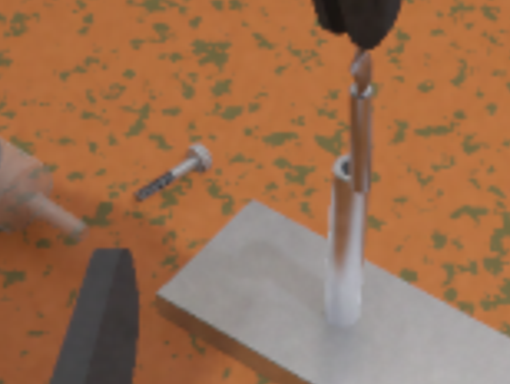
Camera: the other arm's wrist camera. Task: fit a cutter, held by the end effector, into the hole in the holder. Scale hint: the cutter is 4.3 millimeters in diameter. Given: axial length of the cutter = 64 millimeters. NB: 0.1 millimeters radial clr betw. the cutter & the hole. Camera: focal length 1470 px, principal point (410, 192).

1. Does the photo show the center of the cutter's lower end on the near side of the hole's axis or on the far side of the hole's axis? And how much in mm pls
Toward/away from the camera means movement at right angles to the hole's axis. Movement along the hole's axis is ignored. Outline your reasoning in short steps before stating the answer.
Lower end at (360, 185), hole at (352, 166)
Gap along the axis ≈ 2.3 mm
Pushed straight in, it lands at (359, 193)
Its miss has a component of 26.3 px to the near side
Scale that way ≈ 3.66 px/mm
Offset = 26.3 / 3.66 = 7.2 mm
Answer: near side, 7.2 mm
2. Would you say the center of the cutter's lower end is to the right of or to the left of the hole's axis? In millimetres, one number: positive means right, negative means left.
1.8
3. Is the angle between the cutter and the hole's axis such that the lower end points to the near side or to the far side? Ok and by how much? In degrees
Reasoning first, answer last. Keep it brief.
If it were straight, the cutter would be seen about 44° from end-on
It's seen about 37° from end-on
Its rear end leans 44 - 37 = 7° to the near side, so its lower end points to the far side
Answer: far side, 7 deg
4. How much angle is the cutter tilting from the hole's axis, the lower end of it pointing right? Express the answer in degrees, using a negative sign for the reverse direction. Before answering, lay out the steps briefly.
Lower end at (360, 185)
30 mm back along its center line: (360, 84)
If it were straight, that would be at (370, 70)
The difference has a component of 8.2 px left
At about 5.61 px/mm, that's 8.2 / 5.61 = 1.5 mm
Its rear end leans asin(1.5 / 30) = 3° that way, so its lower end points right
Answer: 3
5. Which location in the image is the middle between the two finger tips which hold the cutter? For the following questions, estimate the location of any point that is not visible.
(364, 27)
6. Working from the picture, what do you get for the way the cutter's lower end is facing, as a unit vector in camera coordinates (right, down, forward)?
[-0.03, 0.60, 0.80]
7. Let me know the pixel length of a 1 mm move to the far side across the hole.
3.6
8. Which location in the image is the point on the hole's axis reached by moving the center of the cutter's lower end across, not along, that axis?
(353, 158)
